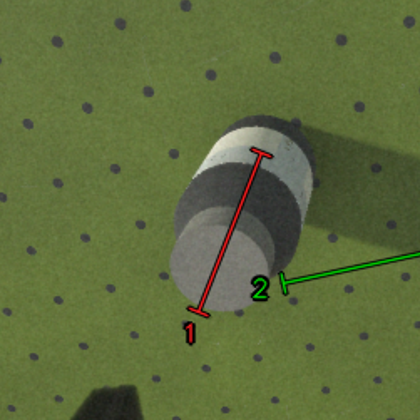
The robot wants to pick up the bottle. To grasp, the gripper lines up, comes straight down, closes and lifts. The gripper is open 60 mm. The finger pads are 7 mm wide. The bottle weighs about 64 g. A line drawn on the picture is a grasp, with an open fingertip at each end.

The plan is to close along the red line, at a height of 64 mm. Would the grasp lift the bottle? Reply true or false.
true
